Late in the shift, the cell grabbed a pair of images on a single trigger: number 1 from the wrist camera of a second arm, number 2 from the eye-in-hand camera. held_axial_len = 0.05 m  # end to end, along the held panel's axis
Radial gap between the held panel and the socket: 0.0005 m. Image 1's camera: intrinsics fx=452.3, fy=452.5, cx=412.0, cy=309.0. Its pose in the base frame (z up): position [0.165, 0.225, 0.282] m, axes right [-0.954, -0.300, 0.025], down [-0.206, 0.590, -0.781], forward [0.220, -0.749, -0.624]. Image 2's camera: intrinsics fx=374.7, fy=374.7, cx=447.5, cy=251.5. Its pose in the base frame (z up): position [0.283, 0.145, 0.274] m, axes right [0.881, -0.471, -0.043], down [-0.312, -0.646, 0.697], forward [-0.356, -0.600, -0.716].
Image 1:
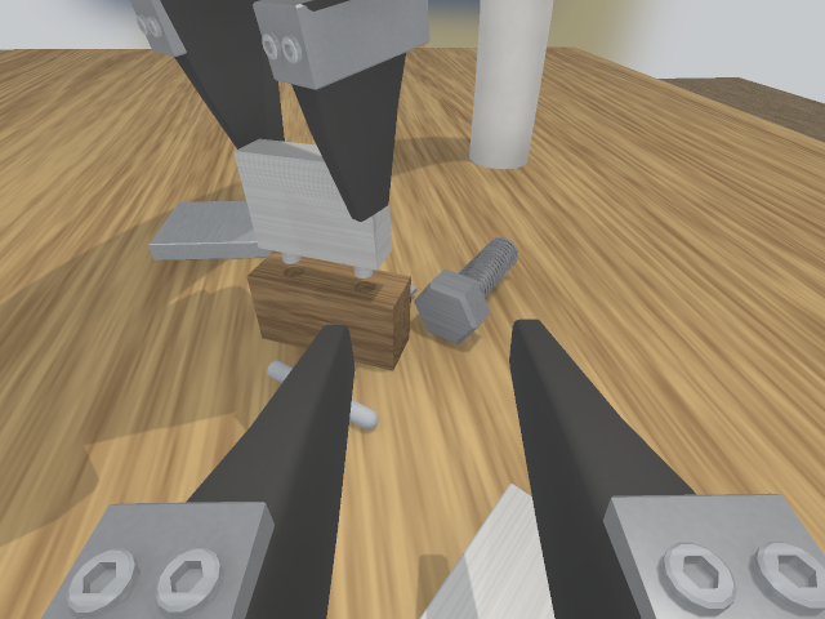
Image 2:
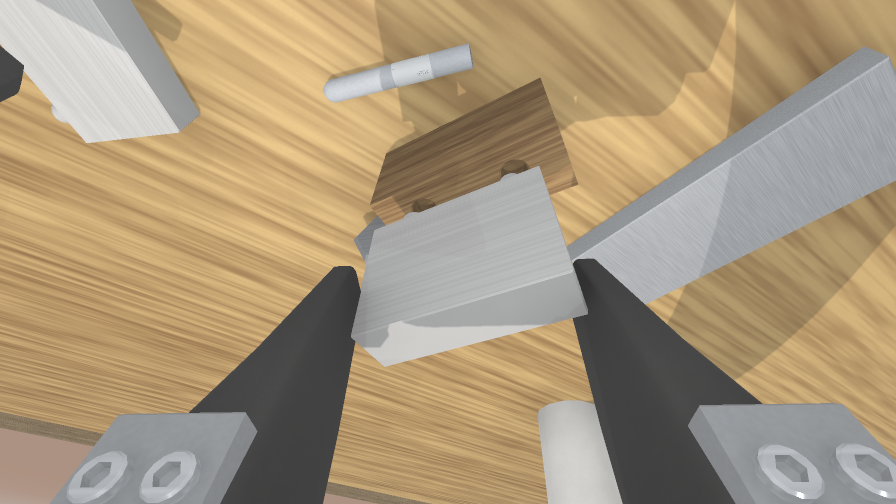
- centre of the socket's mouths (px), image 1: [328, 278]
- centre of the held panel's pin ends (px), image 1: [327, 267]
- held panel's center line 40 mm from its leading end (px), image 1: [313, 178]
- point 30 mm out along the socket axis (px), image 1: [321, 217]
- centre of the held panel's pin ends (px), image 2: [460, 202]
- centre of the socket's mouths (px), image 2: [467, 192]
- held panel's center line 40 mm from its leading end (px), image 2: [463, 294]
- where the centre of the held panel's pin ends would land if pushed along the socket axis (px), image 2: [461, 189]
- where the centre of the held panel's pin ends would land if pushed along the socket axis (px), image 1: [328, 281]
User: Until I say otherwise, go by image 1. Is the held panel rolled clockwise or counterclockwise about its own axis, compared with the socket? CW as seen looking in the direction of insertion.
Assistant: clockwise
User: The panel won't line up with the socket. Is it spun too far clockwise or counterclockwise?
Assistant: It's spun 2° too far clockwise.
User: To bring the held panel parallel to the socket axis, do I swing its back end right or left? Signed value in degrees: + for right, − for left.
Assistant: +2
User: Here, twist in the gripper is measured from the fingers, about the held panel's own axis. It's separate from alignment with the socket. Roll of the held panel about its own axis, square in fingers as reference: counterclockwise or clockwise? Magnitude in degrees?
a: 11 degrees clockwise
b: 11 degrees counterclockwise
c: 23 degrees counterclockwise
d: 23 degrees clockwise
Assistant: c
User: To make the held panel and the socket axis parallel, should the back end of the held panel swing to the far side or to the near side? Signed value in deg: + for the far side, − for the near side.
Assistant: -1
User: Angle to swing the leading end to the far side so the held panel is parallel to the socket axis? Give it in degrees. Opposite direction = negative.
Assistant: +1
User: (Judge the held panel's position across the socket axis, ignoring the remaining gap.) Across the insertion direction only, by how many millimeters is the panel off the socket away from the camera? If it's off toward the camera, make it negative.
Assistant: -2.5 mm
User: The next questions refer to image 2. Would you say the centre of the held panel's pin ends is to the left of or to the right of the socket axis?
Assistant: left
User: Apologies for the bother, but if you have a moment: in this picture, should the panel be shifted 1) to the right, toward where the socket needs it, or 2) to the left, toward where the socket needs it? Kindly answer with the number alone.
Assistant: 1
